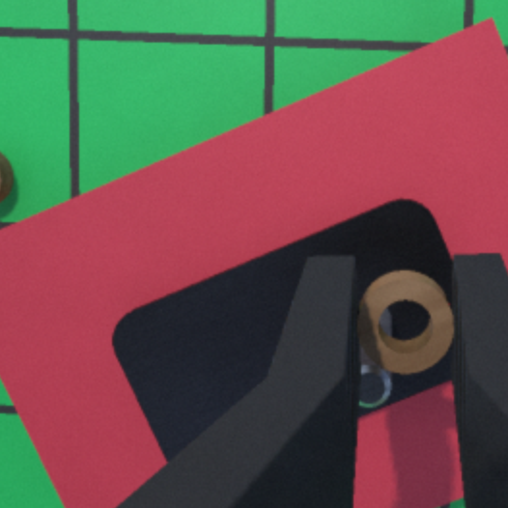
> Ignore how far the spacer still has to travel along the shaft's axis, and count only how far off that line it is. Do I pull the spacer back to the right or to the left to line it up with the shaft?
left

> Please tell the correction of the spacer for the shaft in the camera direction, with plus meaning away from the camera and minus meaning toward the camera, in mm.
+12.9 mm
